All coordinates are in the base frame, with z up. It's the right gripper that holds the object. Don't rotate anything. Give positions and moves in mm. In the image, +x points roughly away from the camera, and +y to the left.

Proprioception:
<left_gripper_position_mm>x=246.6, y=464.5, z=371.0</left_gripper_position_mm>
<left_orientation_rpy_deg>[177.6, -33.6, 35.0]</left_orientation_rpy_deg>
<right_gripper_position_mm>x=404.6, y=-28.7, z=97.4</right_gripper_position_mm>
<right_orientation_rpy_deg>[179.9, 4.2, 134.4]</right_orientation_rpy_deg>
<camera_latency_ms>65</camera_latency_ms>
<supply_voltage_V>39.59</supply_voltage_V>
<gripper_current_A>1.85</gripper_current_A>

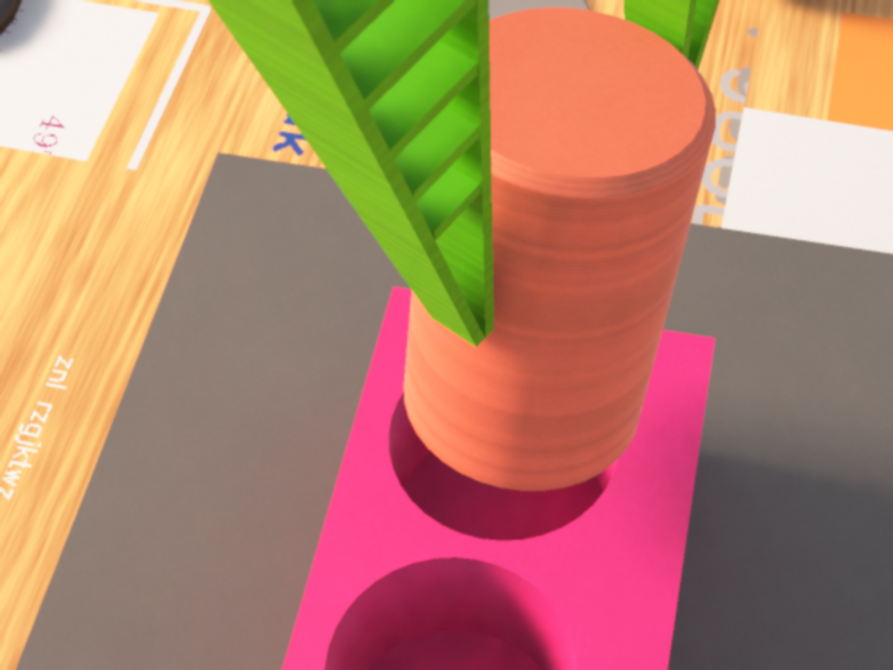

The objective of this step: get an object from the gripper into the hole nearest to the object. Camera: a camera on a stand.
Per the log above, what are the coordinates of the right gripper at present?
x=404.6, y=-28.7, z=97.4
